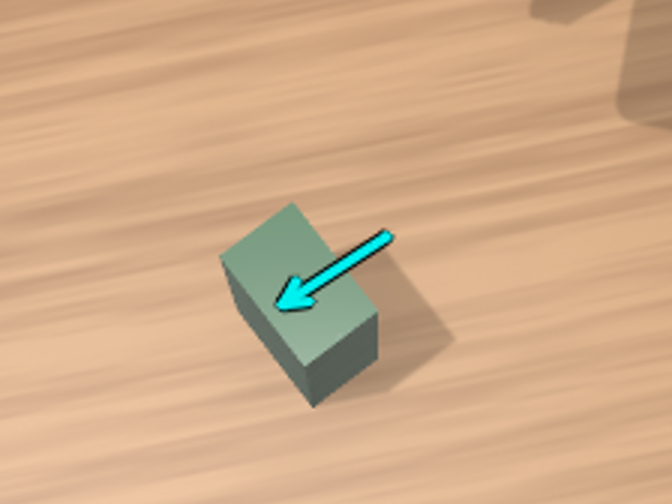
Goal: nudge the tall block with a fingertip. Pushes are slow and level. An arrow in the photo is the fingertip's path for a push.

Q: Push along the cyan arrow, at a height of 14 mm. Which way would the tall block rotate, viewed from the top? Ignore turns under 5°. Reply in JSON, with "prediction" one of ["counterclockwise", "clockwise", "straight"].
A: {"prediction": "counterclockwise"}
